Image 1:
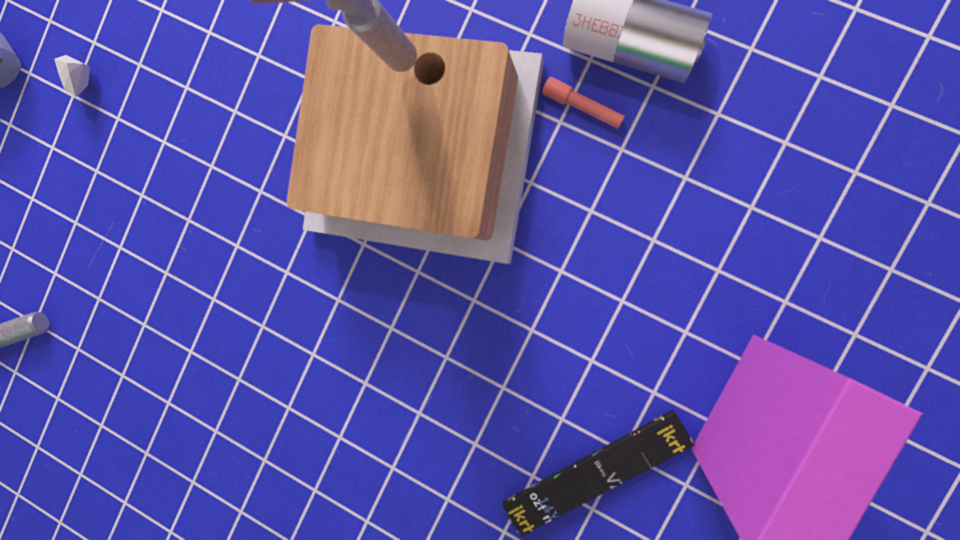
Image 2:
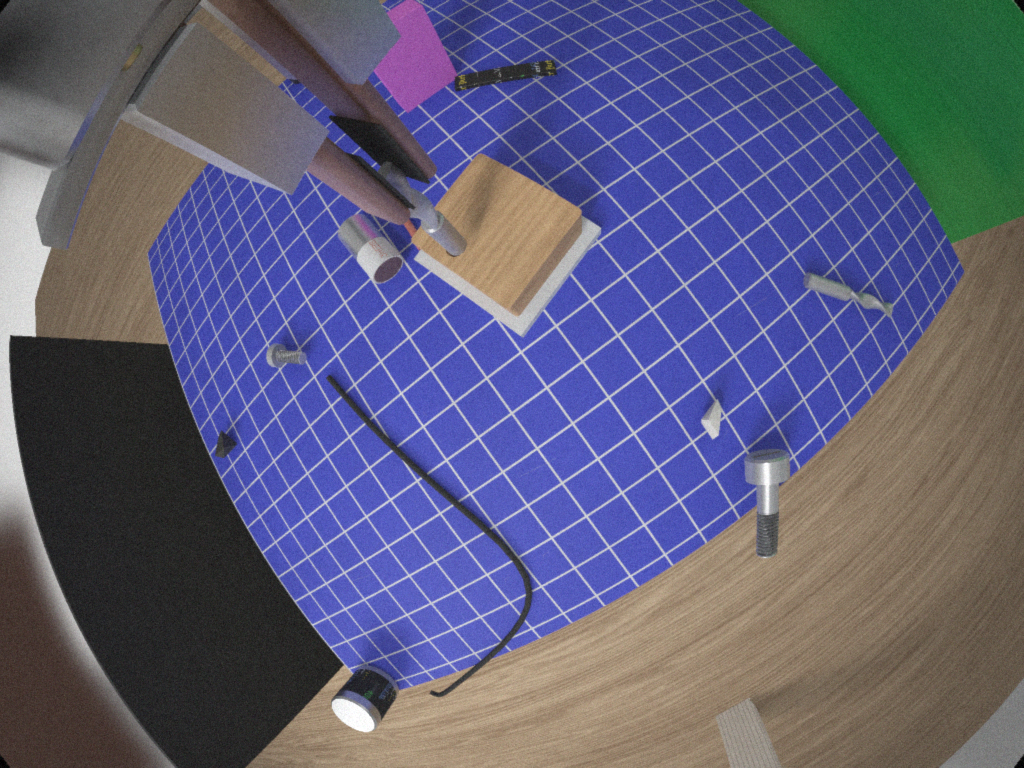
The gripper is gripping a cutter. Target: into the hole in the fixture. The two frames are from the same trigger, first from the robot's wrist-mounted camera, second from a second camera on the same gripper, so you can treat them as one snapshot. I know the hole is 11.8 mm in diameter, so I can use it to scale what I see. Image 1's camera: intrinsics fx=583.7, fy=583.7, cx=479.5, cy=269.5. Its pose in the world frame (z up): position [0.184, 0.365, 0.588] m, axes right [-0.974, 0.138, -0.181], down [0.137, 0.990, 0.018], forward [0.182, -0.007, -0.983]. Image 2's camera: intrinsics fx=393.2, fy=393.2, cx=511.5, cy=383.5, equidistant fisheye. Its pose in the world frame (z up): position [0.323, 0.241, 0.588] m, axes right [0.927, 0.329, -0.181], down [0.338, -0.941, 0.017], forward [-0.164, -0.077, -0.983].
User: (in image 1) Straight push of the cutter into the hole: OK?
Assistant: Not yet. Move the cutter 6.6 mm to the right and 0.8 mm toward the bottom of the picture. Then push it straight in.
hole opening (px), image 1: [429, 68]
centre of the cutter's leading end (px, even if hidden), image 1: [402, 56]
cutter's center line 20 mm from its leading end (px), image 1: [382, 35]
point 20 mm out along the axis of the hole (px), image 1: [413, 49]
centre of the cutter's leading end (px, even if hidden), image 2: [457, 246]
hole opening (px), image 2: [454, 247]
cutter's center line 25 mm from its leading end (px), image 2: [441, 230]
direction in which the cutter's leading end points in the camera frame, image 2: [0.18, -0.02, 0.98]
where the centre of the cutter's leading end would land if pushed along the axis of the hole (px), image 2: [463, 252]
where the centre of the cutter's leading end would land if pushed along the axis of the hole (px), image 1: [412, 67]
